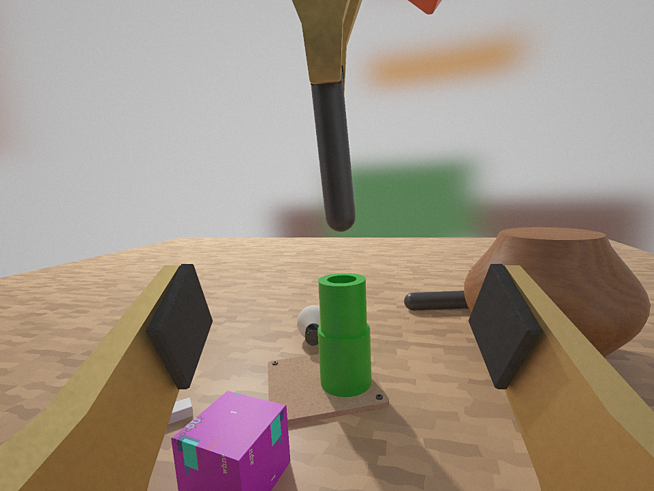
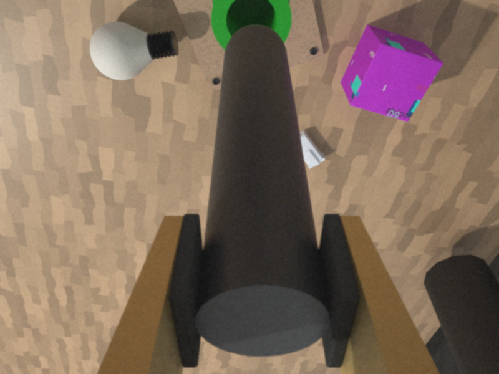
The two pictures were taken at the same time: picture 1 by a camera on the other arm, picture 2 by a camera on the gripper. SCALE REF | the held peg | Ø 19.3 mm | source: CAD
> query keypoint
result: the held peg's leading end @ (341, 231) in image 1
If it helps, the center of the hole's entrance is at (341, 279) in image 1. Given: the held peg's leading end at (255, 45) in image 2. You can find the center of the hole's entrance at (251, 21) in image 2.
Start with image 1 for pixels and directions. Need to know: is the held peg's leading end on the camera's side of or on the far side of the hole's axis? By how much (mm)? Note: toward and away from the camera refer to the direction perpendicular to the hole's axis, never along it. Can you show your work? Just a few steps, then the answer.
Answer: Image 1: tip at (341, 231), hole at (341, 279)
Image 2: tip at (255, 45), hole at (251, 21)
Let g be the gap along the axis, d the offset away from image 1's camera, and s the offset to the right in image 1
s ≈ 1.3 mm
In image 1 it looks 30.1 mm out along the axis: 0.96 g + 0.27 d = 30.1
In image 2 it looks 1.2 mm across the axis (right is positive): -1.0 d - 0.07 s = 1.2
Solving: g = 31.7 mm, d = -1.3 mm
So: 1.3 mm to the camera's side
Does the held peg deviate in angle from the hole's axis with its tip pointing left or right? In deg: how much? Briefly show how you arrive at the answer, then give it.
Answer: Tip at (341, 231)
50 mm back along its center line: (333, 151)
If it were straight, that would be at (338, 150)
The difference has a component of 5.0 px left
At about 1.63 px/mm, that's 5.0 / 1.63 = 3.1 mm
Its rear end leans asin(3.1 / 50) = 4° that way, so its tip points right
So: 4° right
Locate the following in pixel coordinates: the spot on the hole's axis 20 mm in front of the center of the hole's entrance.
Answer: (340, 249)
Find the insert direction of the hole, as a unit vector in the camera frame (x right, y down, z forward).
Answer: [0.04, 0.99, 0.16]
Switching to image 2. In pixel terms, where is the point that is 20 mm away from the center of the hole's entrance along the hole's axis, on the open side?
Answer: (251, 38)
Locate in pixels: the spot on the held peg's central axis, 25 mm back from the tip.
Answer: (256, 81)
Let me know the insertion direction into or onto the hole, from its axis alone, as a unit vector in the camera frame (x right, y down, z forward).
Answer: [0.00, -0.62, 0.79]
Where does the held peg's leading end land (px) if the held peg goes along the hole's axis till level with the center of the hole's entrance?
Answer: (254, 17)
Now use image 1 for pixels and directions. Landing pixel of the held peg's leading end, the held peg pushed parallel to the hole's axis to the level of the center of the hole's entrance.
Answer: (343, 279)
